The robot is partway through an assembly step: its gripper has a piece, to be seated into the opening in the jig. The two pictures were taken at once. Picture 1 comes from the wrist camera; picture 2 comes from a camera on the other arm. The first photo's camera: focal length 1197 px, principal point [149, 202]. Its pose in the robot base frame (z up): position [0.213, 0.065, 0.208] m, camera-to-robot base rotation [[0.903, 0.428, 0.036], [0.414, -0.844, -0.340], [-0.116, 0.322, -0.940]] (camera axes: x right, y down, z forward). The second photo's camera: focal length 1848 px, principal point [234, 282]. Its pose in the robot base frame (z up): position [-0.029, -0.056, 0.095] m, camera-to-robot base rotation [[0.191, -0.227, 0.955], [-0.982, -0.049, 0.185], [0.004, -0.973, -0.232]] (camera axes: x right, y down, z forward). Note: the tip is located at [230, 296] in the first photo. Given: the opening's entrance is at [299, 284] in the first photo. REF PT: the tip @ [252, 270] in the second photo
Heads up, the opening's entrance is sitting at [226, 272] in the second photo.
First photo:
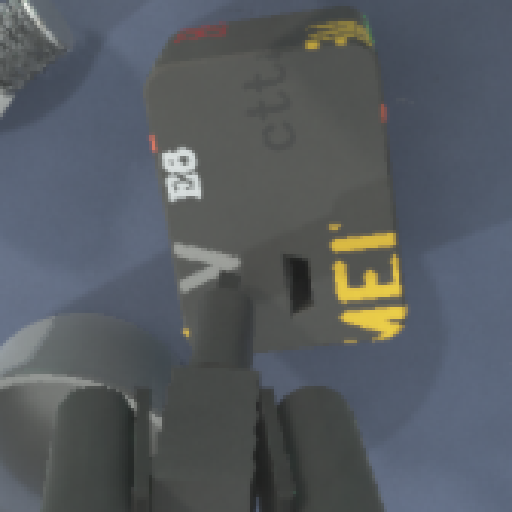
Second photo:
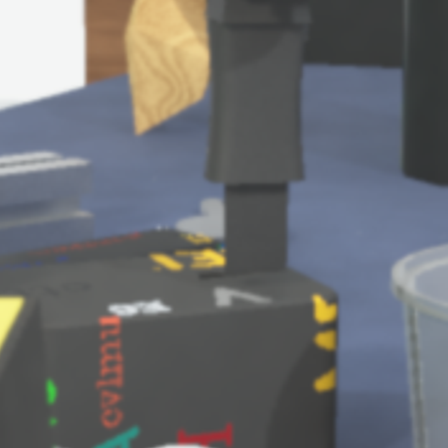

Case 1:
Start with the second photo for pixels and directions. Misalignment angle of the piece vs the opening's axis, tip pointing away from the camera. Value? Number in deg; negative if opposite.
0
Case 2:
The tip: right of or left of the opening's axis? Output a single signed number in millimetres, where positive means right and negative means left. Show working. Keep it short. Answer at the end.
Tip at [252, 270], opening at [226, 272]
Gap along the axis ≈ 2.8 mm
Pushed straight in, it lands at [252, 288]
Its miss has a component of 25.7 px right
Scale that way ≈ 6.52 px/mm
Offset = 25.7 / 6.52 = 3.9 mm
Final answer: +3.9
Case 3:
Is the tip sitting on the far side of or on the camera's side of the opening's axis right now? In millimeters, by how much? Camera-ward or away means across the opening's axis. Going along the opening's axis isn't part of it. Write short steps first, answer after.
The second photo: tip at [252, 270], opening at [226, 272]
The first photo: tip at [230, 296], opening at [299, 284]
Let g be the gap along the axis, d the offset away from the second photo's camera, and s the offset to the right in the second photo
s ≈ 3.9 mm
In the second photo it looks 0.4 mm out along the axis: 0.97 g + 0.23 d = 0.4
In the first photo it looks -11.0 mm across the axis (right is positive): 0.96 d - 0.28 s = -11.0
Solving: g = 2.9 mm, d = -10.3 mm
Final answer: Camera's side, 10.3 mm
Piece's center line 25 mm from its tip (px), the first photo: [220, 369]
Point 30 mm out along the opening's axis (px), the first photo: [299, 369]
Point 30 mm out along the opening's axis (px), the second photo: [227, 81]
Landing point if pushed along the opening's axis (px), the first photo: [231, 289]
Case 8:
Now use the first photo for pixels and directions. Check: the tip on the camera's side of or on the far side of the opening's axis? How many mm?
Far side, 1.7 mm
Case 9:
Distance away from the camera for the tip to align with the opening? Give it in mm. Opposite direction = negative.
-1.7
